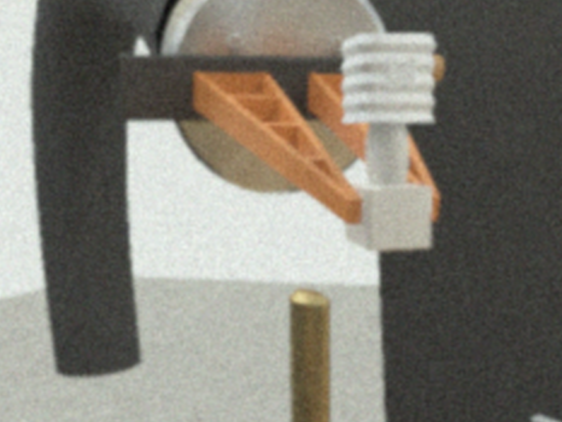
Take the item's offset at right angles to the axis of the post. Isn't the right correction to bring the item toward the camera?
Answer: Yes
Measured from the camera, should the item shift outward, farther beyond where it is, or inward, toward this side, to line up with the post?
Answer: Inward
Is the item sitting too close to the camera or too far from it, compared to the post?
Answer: Too far
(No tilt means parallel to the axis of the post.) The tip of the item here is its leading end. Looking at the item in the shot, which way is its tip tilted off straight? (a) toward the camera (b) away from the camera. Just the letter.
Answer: a
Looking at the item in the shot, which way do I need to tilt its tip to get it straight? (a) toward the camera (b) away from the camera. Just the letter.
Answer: b
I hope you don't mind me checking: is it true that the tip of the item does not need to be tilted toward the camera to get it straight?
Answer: Yes
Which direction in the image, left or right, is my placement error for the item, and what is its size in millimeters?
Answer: Right, 15.9 mm
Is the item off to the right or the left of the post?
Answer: It's off to the right.
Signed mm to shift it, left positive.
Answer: 15.9 mm
